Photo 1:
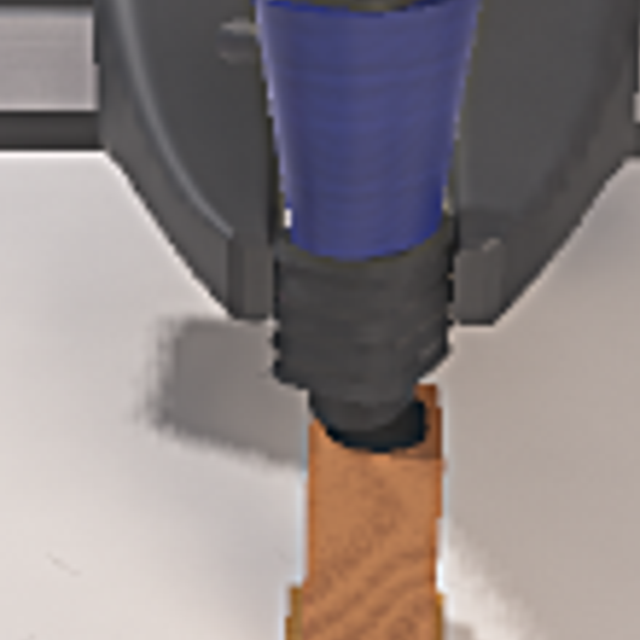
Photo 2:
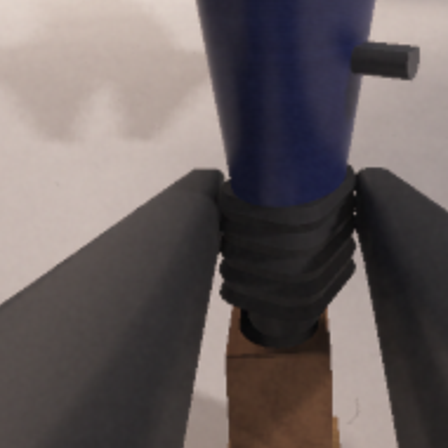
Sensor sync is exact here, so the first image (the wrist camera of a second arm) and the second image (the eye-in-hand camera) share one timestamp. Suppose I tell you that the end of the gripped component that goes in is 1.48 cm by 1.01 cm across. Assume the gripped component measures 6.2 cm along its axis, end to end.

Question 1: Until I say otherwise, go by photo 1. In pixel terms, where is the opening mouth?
(376, 418)
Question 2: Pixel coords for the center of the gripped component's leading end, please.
(362, 404)
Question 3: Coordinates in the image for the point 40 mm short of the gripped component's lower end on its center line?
(368, 72)
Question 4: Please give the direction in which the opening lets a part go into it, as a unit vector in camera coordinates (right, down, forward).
[-0.02, 0.88, 0.47]
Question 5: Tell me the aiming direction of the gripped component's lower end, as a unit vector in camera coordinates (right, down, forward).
[0.00, 0.88, 0.47]
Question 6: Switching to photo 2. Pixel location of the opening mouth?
(279, 314)
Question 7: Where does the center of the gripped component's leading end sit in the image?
(289, 310)
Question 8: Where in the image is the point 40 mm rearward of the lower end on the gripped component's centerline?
(289, 57)
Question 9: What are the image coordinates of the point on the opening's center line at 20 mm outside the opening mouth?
(275, 196)
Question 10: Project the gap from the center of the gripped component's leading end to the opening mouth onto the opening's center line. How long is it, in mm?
1 mm
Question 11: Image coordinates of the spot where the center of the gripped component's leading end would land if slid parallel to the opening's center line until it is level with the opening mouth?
(290, 317)
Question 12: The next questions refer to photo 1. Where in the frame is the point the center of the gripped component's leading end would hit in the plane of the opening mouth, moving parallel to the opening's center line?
(361, 414)
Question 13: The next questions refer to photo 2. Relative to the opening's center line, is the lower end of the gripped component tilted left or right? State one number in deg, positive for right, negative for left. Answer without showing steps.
-1
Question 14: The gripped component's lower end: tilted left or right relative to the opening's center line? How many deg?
left, 1°
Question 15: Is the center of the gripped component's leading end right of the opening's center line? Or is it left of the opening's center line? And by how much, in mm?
right, 2 mm
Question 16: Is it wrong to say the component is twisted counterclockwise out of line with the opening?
Yes
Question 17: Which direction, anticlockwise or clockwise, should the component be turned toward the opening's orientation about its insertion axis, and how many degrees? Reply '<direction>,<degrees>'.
anticlockwise,27
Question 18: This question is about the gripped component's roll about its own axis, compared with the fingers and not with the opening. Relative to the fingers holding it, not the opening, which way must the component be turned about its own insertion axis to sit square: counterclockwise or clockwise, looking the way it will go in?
Counterclockwise
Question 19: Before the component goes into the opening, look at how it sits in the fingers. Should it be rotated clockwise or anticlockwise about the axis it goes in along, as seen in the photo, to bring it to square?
It should be rotated anticlockwise.
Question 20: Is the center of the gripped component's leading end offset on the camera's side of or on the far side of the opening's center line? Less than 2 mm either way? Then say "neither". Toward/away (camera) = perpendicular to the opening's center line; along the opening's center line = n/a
neither
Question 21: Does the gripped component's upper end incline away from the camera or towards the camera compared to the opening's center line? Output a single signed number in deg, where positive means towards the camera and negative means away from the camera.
0
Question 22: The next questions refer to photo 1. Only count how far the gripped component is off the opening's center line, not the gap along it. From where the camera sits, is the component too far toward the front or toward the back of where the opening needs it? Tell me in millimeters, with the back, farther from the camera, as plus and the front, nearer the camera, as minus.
+1 mm
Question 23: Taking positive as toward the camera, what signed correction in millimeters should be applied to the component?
+1 mm
